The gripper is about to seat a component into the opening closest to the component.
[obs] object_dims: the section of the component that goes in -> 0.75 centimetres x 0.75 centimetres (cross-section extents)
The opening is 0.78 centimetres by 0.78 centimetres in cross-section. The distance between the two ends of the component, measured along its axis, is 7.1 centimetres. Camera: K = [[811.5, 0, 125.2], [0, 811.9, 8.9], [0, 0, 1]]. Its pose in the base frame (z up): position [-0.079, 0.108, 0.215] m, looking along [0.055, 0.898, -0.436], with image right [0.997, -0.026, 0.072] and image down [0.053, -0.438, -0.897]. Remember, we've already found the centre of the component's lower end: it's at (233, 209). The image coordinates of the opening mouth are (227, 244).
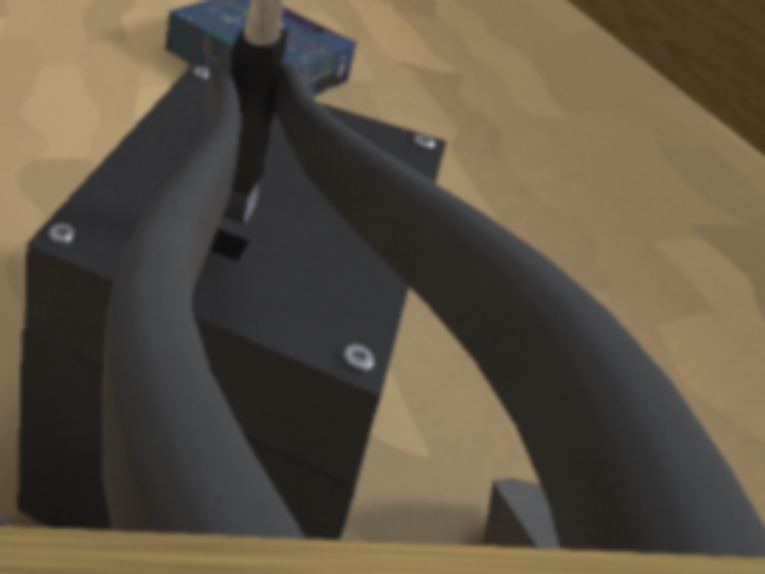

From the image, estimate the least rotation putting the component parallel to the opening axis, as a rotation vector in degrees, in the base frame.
[0, 0, 0]

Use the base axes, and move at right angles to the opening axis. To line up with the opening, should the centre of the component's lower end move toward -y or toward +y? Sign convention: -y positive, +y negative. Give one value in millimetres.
-0.1

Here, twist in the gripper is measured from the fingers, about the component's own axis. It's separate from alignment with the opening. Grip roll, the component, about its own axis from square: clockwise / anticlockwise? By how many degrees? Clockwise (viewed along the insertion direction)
Can't tell exactly from this view: somewhere between 38° clockwise and 9° clockwise. A closer look or another angle would help.

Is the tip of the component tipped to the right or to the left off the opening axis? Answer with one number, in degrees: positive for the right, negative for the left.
0

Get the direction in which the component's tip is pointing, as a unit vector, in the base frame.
[0.00, 0.00, -1.00]

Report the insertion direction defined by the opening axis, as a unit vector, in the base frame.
[0.00, 0.00, -1.00]

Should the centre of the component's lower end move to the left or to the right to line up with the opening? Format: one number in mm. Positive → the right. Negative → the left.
0.0

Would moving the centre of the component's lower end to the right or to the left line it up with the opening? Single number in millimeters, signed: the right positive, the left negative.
0.0

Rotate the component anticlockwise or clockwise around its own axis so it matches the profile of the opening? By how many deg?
Can't tell exactly from this view: somewhere between 21° clockwise and 8° anticlockwise. A closer look or another angle would help.

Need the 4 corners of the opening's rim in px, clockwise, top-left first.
(217, 227), (249, 240), (238, 261), (204, 248)

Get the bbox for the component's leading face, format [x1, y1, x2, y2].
[210, 193, 255, 225]

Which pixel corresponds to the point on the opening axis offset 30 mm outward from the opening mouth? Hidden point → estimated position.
(245, 131)

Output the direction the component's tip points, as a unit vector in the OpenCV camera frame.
[-0.07, 0.90, 0.44]

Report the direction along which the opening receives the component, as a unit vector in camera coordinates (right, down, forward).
[-0.07, 0.90, 0.44]

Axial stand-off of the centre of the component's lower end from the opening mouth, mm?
9.9 mm

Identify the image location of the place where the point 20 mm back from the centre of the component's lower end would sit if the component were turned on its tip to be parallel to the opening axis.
(245, 131)

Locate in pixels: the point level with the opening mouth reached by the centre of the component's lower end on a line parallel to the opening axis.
(227, 244)

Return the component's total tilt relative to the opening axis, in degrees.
0
